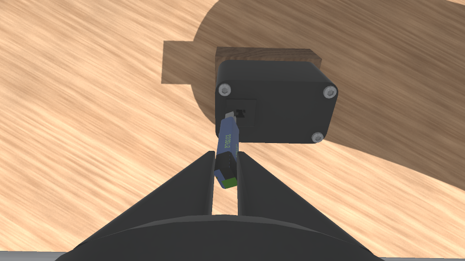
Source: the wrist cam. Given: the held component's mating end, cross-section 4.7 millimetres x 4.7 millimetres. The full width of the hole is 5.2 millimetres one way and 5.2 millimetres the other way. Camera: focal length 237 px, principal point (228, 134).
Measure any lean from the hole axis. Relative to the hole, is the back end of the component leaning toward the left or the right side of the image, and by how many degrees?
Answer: Toward the left side, 2.2 degrees

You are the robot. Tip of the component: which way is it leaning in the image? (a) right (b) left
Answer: a

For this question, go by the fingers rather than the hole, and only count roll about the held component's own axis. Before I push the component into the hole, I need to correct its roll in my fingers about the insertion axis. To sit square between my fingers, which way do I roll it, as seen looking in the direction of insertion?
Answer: Clockwise

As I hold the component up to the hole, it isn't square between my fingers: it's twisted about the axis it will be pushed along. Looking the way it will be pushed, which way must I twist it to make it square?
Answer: Clockwise

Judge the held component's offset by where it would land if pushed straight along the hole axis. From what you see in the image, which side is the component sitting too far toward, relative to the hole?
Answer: The left

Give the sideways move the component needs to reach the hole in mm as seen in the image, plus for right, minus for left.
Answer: +6 mm

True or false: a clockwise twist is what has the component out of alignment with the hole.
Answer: False

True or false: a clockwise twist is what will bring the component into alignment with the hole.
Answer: True

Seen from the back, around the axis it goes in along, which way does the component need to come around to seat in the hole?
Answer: Clockwise
